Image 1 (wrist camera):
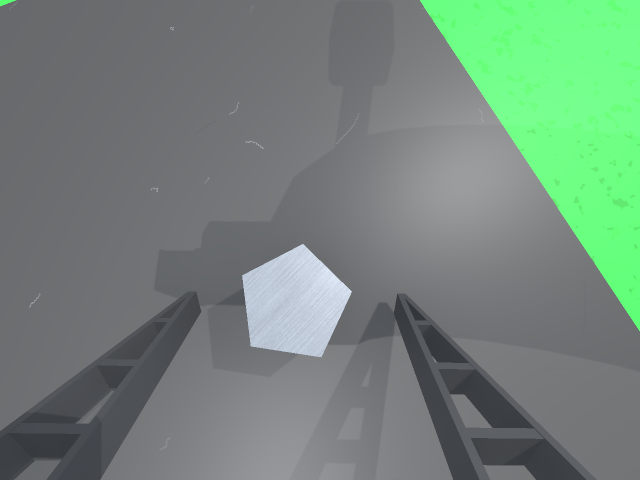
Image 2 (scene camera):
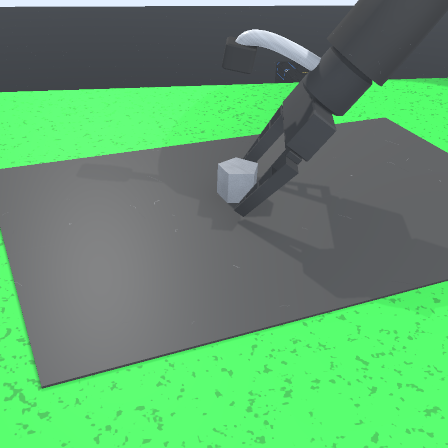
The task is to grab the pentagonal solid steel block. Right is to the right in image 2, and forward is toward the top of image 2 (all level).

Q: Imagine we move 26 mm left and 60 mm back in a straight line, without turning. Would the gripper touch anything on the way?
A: Yes.
